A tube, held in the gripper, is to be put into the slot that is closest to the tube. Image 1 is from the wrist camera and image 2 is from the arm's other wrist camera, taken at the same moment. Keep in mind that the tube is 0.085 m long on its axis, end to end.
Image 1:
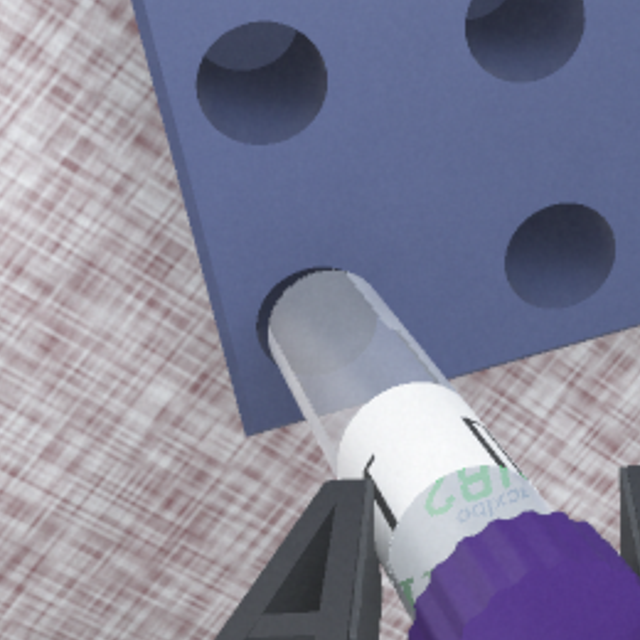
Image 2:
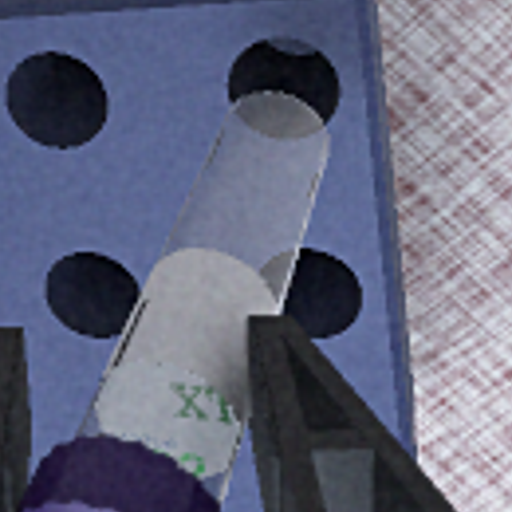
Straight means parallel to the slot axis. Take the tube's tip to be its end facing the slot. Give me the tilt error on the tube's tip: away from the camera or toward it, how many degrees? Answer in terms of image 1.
Away from the camera, 5°

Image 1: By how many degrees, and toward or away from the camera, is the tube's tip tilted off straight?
5 degrees, away from the camera.

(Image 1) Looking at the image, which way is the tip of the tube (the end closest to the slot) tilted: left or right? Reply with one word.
left

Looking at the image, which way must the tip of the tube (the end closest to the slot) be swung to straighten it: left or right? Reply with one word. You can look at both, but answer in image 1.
right

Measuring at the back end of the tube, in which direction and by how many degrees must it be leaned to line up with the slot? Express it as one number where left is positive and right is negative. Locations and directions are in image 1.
+8°

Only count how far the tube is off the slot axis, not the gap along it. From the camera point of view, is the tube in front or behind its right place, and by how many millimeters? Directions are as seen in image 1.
In front, 4.2 mm

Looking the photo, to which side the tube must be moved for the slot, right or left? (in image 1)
Left
